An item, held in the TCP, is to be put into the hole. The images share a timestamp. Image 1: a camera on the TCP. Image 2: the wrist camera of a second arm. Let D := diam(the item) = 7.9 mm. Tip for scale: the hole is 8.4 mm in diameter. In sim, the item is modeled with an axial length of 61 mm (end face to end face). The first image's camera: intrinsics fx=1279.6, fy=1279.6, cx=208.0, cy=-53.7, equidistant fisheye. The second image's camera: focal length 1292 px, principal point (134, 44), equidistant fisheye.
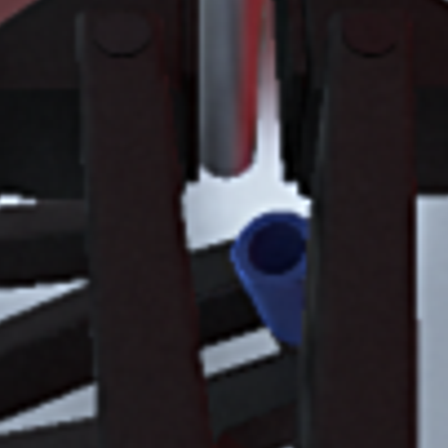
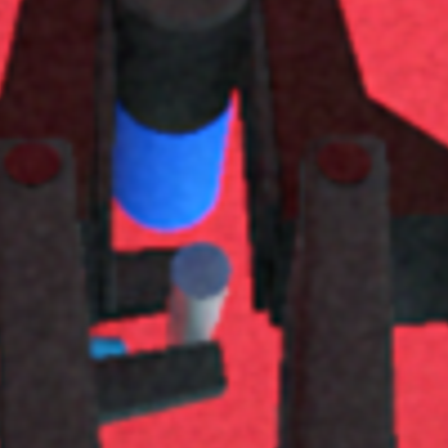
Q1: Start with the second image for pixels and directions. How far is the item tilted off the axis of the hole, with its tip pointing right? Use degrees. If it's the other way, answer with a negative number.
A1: 0
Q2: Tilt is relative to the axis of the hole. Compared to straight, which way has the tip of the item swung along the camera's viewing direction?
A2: Toward the camera
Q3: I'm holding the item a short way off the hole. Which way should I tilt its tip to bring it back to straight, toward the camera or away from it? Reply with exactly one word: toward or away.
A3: away
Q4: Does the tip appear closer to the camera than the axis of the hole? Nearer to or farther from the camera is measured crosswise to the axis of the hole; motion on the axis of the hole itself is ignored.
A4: yes
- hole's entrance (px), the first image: (276, 248)
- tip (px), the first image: (226, 154)
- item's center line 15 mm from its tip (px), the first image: (228, 83)
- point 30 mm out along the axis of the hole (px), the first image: (229, 141)
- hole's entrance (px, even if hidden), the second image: (165, 185)
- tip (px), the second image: (202, 269)
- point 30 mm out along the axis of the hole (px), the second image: (155, 292)
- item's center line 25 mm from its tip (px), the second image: (194, 303)
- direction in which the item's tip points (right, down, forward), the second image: [-0.01, -0.37, -0.93]
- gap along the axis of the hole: 1.9 cm
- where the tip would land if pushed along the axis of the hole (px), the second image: (213, 200)
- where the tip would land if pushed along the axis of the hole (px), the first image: (255, 218)
